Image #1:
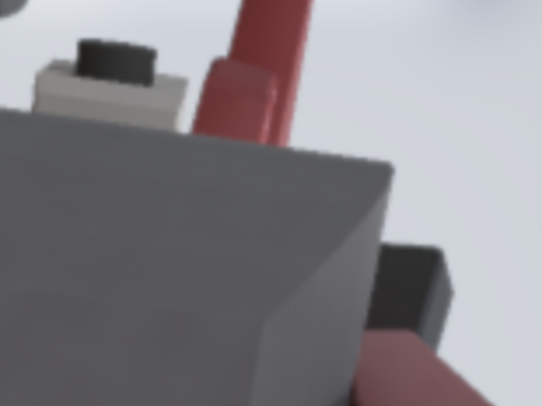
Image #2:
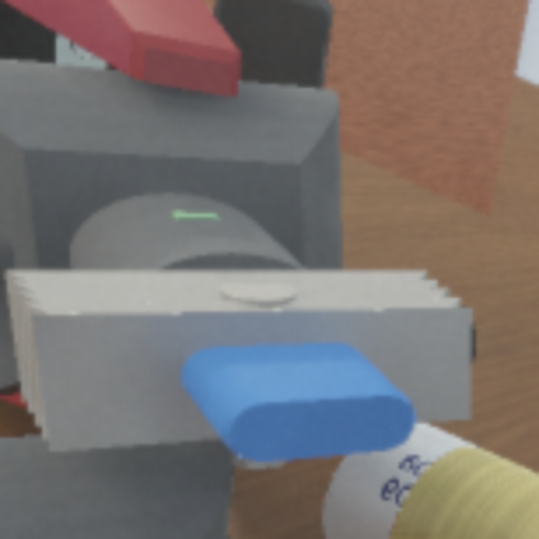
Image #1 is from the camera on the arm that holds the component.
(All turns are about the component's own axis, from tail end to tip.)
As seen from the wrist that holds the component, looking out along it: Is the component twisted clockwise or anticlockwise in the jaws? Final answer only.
Clockwise
